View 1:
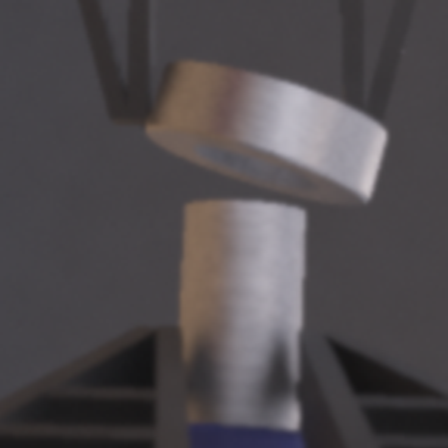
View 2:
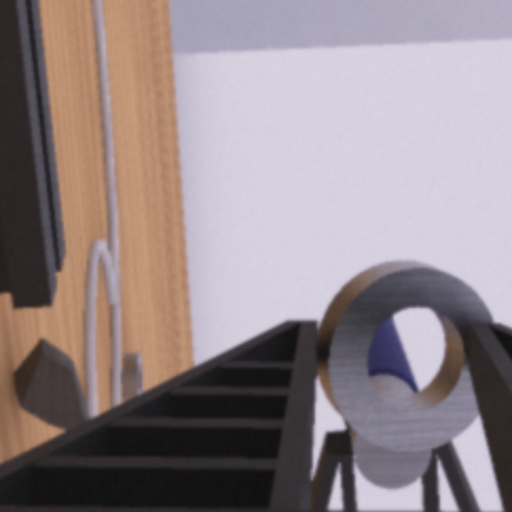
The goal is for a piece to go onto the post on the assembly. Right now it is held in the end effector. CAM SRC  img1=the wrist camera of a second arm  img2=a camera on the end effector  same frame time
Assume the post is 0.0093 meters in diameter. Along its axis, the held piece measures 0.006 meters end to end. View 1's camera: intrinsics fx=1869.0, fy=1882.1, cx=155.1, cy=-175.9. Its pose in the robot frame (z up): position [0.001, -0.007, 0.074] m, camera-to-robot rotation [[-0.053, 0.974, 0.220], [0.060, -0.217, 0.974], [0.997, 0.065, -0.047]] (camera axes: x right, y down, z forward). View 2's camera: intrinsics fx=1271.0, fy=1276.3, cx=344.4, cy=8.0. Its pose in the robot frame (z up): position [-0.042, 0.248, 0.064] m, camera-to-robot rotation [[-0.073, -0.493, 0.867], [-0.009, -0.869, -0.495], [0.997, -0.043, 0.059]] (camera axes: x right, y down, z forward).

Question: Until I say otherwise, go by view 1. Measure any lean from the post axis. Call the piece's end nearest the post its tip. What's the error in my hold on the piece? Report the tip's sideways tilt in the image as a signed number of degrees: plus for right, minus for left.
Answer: -14°

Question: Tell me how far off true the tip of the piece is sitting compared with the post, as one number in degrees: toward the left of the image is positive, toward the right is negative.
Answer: 14°

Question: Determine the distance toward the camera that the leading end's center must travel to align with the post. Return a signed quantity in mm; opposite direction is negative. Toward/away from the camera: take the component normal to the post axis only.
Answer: 13.0

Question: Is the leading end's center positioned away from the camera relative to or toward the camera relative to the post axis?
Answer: away
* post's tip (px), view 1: [244, 209]
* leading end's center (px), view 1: [254, 168]
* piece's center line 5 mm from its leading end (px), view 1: [271, 111]
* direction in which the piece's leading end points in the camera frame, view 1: [-0.30, 0.91, -0.29]
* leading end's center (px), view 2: [398, 347]
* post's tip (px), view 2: [392, 449]
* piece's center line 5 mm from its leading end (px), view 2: [413, 357]
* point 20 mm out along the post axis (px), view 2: [407, 511]
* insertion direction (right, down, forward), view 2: [-0.04, 0.03, 1.00]
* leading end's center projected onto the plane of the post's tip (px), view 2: [395, 337]
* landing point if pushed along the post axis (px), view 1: [252, 230]
